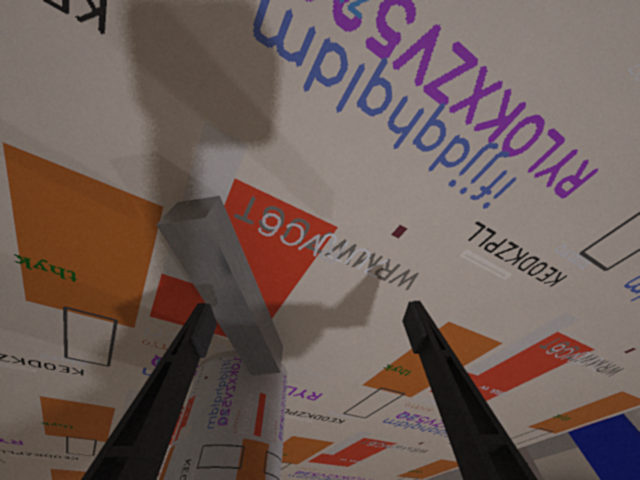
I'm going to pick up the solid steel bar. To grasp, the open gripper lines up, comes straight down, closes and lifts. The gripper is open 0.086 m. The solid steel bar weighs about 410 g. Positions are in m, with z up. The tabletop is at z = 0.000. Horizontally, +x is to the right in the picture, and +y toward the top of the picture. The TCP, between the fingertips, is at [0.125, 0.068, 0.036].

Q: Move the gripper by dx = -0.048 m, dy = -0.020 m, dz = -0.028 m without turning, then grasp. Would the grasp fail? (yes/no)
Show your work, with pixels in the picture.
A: Open fingertips: [153, 298] and [302, 296]
Their height above the table: 0.008 m
Way in: clear.
The fingers overlap it by 0.012 m from their tips.
Width at the pads: 0.022 m
Once gripped, the pads press on it about 5° from head-on.
Weight: about 410 g
Center of mass: [238, 303], 0.004 m horizontally from the middle of where it's gripped
The pads can hold that.
Answer: no

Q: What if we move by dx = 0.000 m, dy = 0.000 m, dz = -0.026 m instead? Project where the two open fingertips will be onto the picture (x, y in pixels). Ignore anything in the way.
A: [229, 272] and [390, 271]
